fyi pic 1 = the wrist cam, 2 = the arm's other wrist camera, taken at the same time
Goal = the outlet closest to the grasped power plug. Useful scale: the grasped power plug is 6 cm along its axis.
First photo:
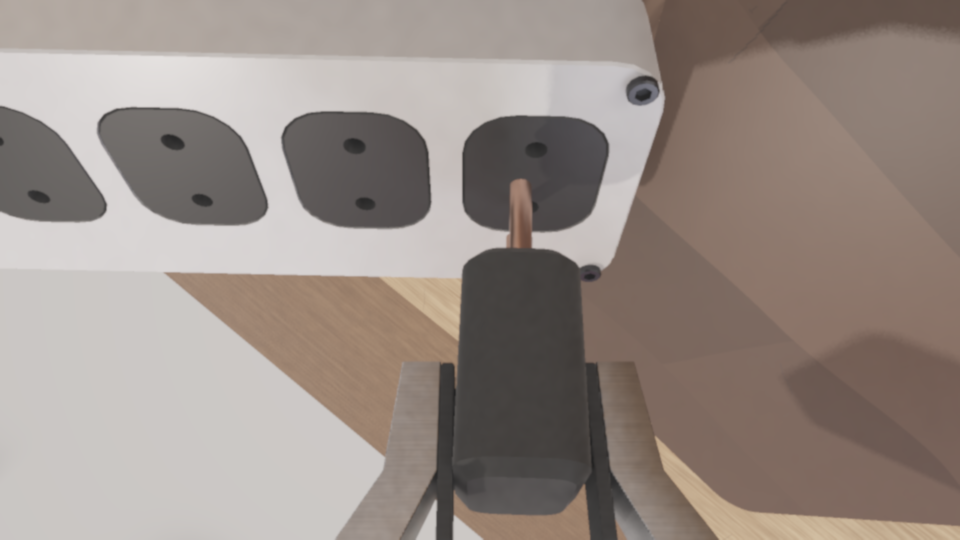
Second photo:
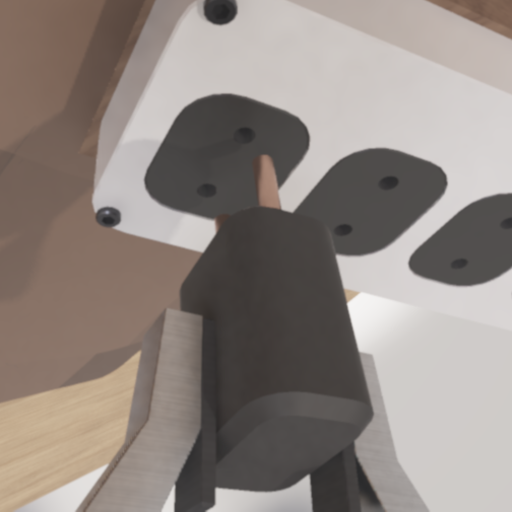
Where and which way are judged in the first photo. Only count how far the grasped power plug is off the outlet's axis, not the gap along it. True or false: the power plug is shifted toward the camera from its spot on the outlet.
False

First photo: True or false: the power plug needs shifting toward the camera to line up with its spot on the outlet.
True

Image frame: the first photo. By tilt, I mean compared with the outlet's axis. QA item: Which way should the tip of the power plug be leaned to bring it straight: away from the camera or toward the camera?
The tip should be leaned 3° away from the camera.

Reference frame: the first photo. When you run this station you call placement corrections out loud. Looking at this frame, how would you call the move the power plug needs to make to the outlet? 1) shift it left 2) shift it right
2

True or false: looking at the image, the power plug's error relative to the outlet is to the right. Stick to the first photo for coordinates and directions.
False
